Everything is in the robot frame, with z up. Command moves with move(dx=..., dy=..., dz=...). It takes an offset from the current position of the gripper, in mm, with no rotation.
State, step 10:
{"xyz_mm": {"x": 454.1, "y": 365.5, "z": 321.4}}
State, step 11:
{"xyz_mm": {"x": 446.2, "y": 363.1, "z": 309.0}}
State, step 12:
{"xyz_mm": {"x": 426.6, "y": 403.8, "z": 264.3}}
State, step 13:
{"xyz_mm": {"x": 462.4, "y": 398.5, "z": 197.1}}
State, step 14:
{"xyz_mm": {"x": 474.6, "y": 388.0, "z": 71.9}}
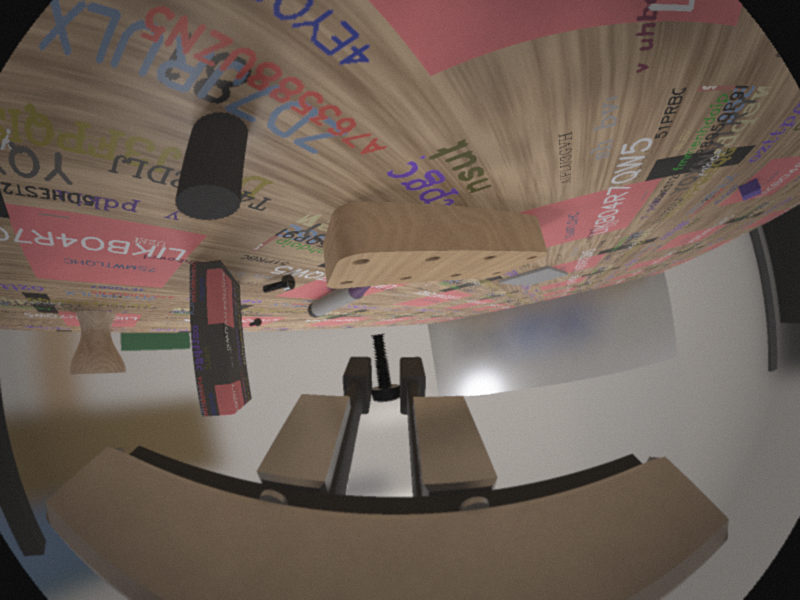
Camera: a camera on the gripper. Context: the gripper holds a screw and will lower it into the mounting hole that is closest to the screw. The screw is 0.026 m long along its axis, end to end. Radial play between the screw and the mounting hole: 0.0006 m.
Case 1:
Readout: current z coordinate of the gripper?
71.9 mm
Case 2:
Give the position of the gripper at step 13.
{"x": 462.4, "y": 398.5, "z": 197.1}
